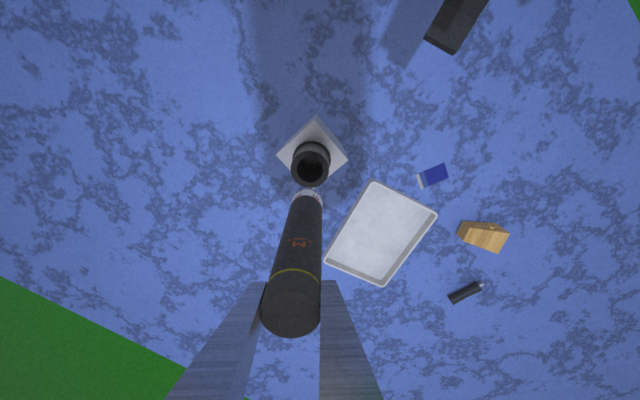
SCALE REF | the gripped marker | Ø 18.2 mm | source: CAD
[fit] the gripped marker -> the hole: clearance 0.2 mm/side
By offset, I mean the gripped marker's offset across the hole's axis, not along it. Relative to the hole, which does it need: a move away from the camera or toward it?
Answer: toward
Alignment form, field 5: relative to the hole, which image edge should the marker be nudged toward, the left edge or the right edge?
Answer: Left edge
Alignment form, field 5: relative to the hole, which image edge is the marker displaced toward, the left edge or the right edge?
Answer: Right edge
